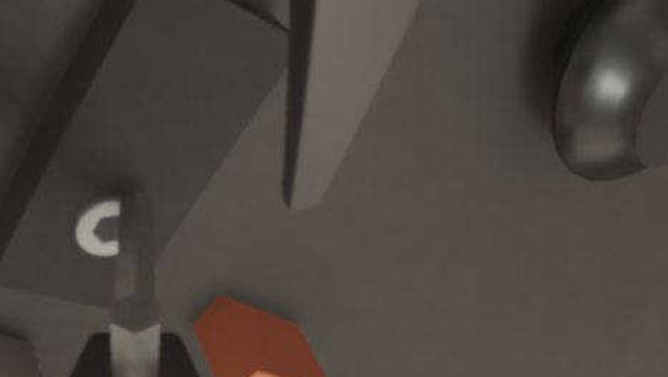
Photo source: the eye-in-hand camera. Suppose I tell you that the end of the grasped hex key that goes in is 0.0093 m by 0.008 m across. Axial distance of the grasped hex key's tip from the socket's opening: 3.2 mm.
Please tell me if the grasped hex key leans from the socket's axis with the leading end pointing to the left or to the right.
Right
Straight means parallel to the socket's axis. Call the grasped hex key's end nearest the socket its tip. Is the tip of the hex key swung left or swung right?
It's swung right.
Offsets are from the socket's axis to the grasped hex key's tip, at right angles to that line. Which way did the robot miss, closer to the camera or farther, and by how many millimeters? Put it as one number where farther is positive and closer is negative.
-7 mm
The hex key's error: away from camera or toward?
Toward the camera.
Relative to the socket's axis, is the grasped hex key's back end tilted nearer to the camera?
Yes
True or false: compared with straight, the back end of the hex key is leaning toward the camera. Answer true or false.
true
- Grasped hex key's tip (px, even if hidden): (136, 205)
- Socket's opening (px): (110, 229)
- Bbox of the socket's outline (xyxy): [93, 215, 128, 243]
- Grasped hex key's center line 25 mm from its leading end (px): (135, 276)
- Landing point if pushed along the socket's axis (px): (132, 198)
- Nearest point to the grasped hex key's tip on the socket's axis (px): (113, 237)
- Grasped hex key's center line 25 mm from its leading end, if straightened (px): (165, 274)
